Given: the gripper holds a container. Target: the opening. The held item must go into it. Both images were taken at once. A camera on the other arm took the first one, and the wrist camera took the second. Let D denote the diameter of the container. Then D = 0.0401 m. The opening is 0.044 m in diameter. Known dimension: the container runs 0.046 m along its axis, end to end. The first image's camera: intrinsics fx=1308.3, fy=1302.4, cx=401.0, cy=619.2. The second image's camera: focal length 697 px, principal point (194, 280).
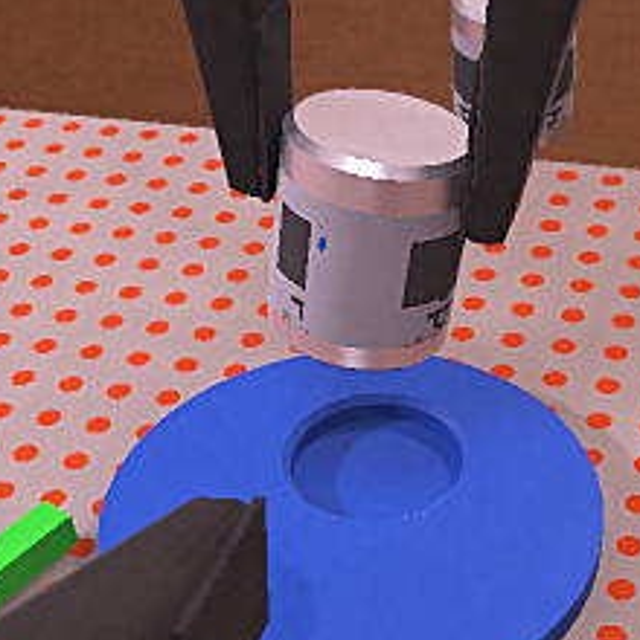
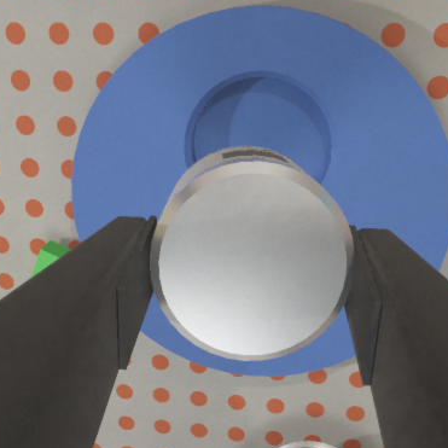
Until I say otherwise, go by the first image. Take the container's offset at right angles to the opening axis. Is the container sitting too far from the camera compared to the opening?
No
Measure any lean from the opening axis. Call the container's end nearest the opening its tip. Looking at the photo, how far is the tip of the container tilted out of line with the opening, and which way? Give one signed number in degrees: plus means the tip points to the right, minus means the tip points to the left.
-11°
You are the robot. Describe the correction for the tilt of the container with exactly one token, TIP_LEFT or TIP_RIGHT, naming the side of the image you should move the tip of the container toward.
TIP_RIGHT
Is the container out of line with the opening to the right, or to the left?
left
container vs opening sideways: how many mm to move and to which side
2.1 mm, right
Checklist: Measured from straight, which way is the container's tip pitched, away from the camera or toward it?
The tip is pitched 6° toward the camera.
